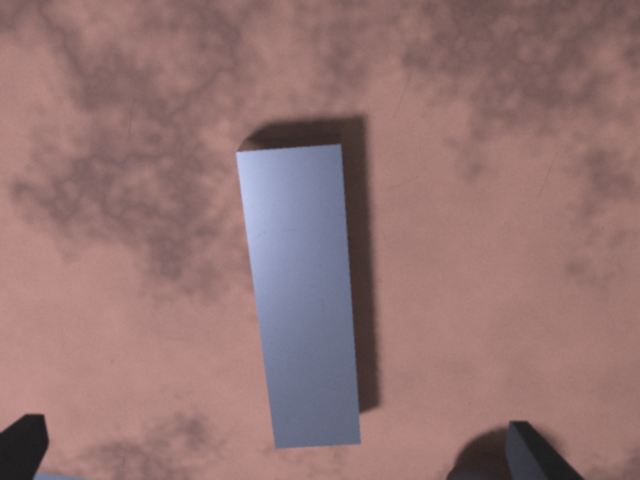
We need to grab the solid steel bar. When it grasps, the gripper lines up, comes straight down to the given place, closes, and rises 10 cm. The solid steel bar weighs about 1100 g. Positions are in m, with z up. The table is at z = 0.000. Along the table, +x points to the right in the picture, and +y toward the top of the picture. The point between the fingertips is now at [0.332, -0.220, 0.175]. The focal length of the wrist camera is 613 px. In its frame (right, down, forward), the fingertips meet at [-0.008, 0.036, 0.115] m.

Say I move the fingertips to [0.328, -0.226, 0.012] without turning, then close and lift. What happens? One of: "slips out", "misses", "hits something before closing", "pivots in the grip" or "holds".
pivots in the grip
